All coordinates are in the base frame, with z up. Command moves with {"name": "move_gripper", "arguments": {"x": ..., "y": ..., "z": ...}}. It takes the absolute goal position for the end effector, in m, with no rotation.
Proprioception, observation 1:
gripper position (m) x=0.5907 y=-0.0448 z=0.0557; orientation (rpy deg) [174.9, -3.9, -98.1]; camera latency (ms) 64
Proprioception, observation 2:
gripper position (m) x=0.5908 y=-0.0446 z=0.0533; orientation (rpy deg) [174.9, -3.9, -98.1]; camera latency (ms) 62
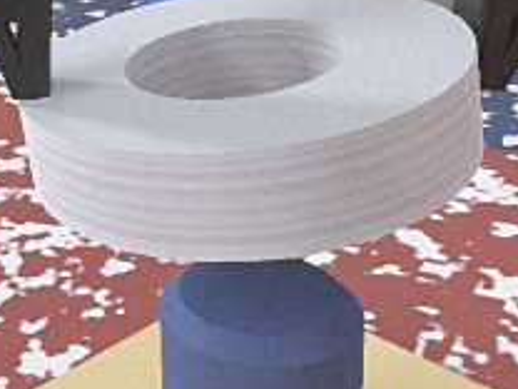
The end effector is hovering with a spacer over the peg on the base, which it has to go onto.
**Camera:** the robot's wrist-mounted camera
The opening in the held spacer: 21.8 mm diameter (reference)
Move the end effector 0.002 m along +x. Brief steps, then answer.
Now at x=0.5908 y=-0.0446 z=0.0533
Move by x=0.0020 y=0.0000 z=0.0000
x: 0.5908 + 0.0020 = 0.5928
y: -0.0446 + 0.0000 = -0.0446
z: 0.0533 + 0.0000 = 0.0533
Answer: {"name": "move_gripper", "arguments": {"x": 0.5928, "y": -0.0446, "z": 0.0533}}
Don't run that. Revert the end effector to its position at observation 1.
{"name": "move_gripper", "arguments": {"x": 0.5907, "y": -0.0448, "z": 0.0557}}
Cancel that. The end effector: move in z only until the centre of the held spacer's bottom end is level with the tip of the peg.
{"name": "move_gripper", "arguments": {"x": 0.5908, "y": -0.0446, "z": 0.0395}}
